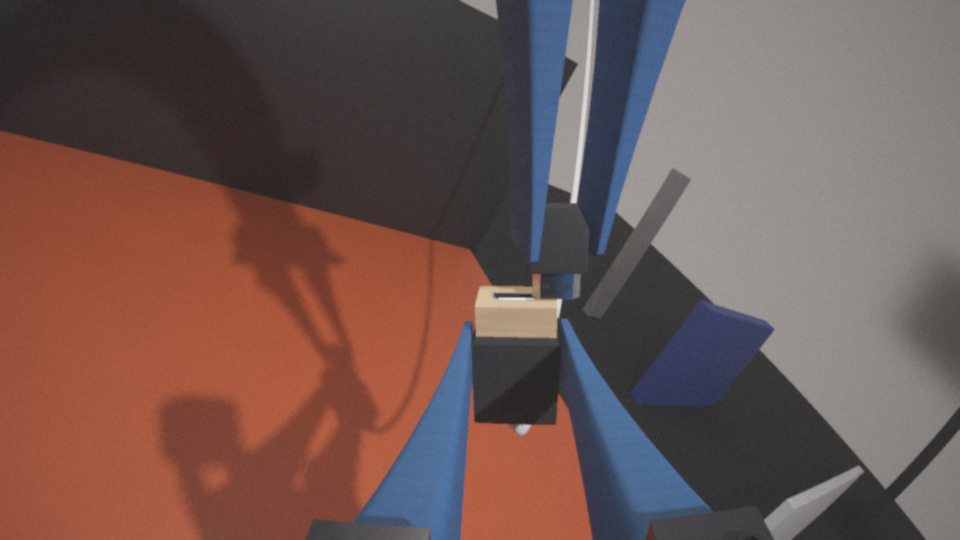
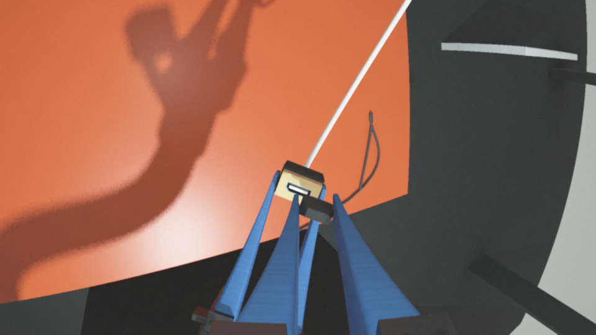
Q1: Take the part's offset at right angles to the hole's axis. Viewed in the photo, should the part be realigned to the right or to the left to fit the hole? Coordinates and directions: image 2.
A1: Left
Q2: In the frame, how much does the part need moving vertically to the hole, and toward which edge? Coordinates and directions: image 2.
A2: 6.2 mm, toward the top edge
